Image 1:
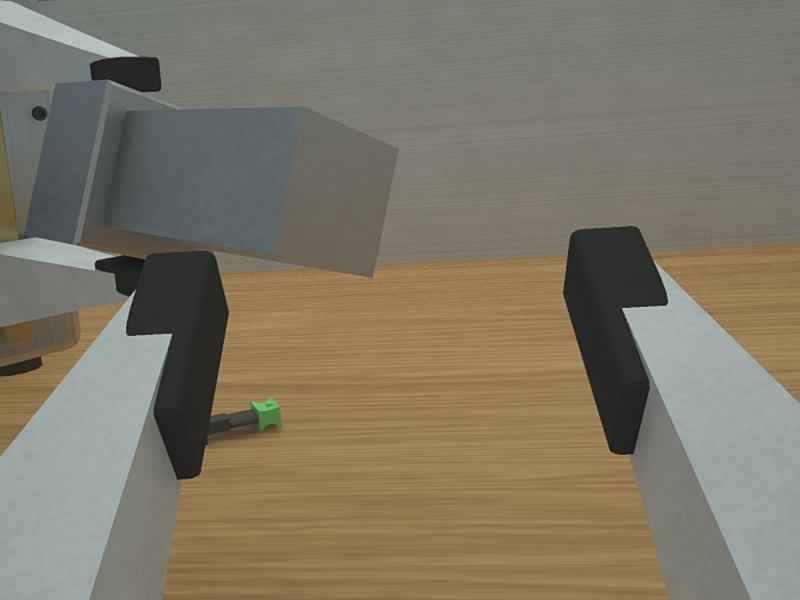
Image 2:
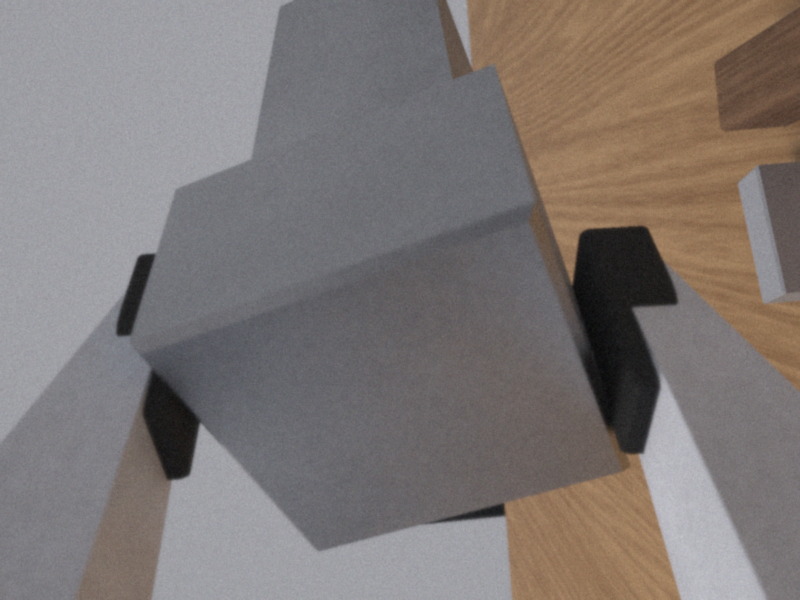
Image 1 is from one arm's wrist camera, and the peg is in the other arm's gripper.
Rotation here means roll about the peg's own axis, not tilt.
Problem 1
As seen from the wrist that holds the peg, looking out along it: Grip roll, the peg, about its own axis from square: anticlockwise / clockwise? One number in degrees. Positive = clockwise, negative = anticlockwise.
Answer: -20
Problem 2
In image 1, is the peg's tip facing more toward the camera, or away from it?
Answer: Toward
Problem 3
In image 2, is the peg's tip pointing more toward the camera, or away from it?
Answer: Away
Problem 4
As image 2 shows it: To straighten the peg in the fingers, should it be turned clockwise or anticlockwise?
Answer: Clockwise
